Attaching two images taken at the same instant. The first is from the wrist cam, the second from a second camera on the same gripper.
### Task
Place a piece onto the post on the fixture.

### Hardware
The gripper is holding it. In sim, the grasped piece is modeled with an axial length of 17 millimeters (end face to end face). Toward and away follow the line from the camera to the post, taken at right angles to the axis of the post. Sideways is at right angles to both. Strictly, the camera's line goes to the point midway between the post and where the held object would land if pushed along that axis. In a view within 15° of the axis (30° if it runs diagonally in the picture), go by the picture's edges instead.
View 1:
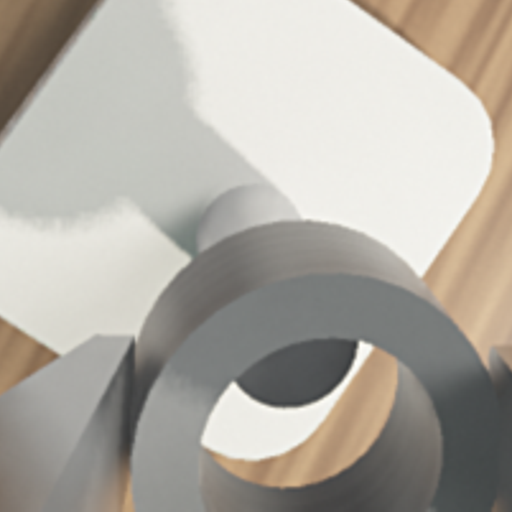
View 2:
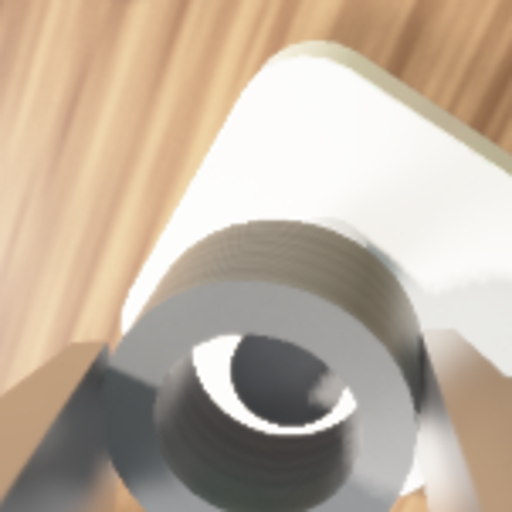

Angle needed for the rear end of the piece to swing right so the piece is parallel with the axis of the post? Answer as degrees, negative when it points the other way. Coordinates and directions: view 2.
0
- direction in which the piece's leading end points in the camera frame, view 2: [0.10, -0.49, 0.87]
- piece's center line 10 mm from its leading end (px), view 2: (268, 395)
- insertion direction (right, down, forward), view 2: [0.10, -0.48, 0.87]
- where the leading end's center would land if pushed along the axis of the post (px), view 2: (285, 348)
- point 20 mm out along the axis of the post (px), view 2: (256, 466)
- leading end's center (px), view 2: (283, 353)
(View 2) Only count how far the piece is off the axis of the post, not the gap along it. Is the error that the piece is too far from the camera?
No
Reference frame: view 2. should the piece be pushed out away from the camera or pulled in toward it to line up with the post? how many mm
pushed out away from the camera, 3.1 mm
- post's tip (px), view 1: (291, 340)
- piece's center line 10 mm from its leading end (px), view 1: (308, 424)
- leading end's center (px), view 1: (292, 380)
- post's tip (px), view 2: (287, 375)
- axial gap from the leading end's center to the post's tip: 1.3 mm
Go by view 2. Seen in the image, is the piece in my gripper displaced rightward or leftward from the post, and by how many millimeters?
Leftward, 1.2 mm
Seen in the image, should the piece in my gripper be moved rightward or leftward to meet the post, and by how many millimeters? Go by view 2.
Rightward, 1.2 mm
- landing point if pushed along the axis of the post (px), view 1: (290, 375)
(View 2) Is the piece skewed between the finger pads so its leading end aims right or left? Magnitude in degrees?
7° right
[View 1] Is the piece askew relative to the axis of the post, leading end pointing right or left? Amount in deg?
0°
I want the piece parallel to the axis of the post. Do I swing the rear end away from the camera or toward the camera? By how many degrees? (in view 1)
0°
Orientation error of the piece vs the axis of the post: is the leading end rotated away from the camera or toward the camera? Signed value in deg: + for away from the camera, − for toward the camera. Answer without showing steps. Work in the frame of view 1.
0
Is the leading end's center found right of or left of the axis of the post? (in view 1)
left
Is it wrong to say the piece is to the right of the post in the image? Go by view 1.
Yes
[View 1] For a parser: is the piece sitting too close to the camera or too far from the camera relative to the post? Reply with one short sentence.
It is too far from the camera.
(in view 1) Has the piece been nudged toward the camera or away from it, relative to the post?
Away from it
